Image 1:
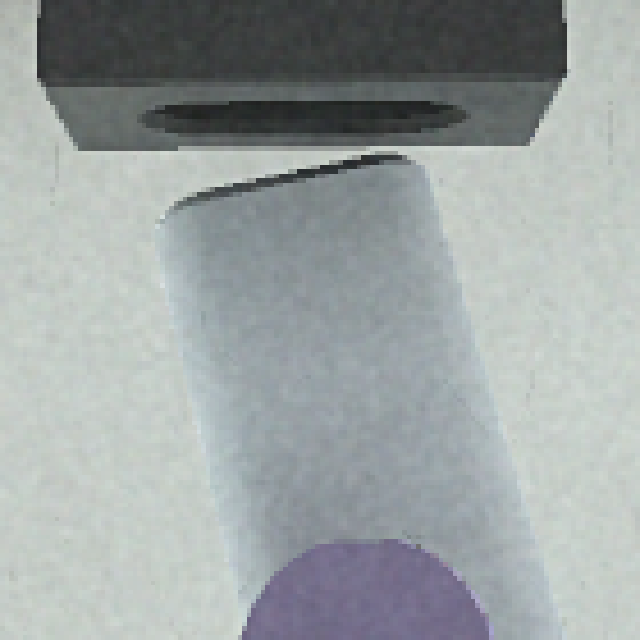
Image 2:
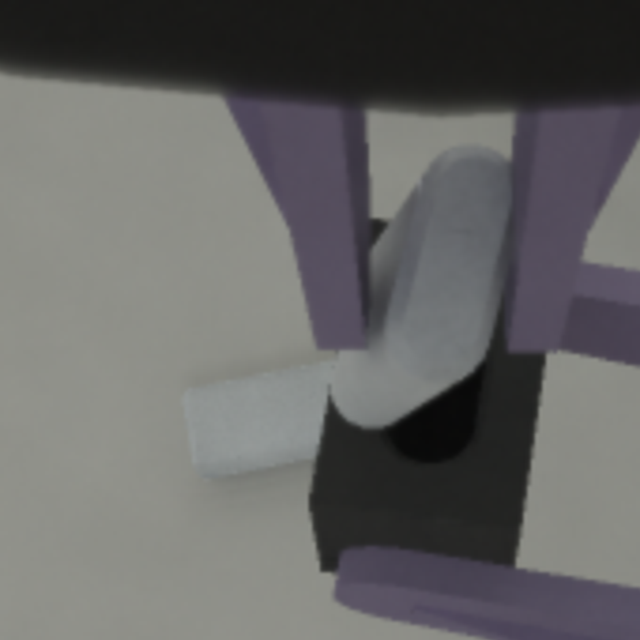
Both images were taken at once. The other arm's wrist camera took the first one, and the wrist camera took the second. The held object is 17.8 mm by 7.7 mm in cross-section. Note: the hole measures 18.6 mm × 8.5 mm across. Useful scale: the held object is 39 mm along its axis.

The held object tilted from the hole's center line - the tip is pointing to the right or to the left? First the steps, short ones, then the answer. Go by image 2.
Tip at [384, 335]
30 mm back along its center line: [437, 280]
If it were straight, that would be at [377, 180]
The difference has a component of 59.8 px to the right
At about 13.08 px/mm, that's 59.8 / 13.08 = 4.6 mm
Its tail end leans asin(4.6 / 30) = 9° that way, so its tip points to the left
Answer: left

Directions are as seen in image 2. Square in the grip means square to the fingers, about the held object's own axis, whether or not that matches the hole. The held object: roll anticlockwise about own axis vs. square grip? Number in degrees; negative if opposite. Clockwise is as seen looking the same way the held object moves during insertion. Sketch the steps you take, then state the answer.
Across its tip, its midline runs from [356, 327] to [412, 343]
Square in the fingers, that would run from [355, 334] to [413, 337]
So it's rolled about 14° clockwise
Answer: -14

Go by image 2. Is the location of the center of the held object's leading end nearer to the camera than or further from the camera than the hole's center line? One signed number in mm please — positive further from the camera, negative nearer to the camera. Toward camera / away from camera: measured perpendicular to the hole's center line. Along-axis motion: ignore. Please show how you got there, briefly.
Image 2: tip at [384, 335], hole at [438, 368]
Image 1: tip at [286, 188], hole at [302, 118]
Let g be the gap along the axis, d the offset away from image 2's camera, and s the offset to the right in image 2
s ≈ -5.1 mm
In image 2 it looks 2.9 mm out along the axis: 0.38 g + 0.92 d + 0.04 s = 2.9
In image 1 it looks 4.4 mm out along the axis: 0.98 g + 0.03 d - 0.2 s = 4.4
Solving: g = 3.4 mm, d = 2.0 mm
Answer: 2.0

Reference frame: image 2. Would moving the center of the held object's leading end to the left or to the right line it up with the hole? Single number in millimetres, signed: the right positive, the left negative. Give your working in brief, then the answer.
Tip at [384, 335], hole at [438, 368]
Gap along the axis ≈ 3.4 mm
Pushed straight in, it lands at [385, 350]
Its miss has a component of 53.7 px to the left
Scale that way ≈ 10.57 px/mm
Offset = 53.7 / 10.57 = 5.1 mm
Answer: 5.1

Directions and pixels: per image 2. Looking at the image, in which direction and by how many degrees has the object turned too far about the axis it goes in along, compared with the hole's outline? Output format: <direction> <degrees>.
clockwise 4

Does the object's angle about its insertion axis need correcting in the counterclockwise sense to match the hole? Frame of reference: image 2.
Yes.

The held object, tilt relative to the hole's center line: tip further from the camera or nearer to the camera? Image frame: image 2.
further
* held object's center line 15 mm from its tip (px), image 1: [347, 416]
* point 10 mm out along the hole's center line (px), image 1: [304, 283]
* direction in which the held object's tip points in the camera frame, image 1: [-0.25, -0.87, 0.43]
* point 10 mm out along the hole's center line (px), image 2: [440, 325]
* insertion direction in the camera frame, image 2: [-0.02, 0.36, 0.93]
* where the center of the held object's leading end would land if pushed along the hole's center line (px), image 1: [286, 135]

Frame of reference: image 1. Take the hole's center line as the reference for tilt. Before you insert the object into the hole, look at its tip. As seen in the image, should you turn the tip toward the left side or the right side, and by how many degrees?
The right side, 13 degrees
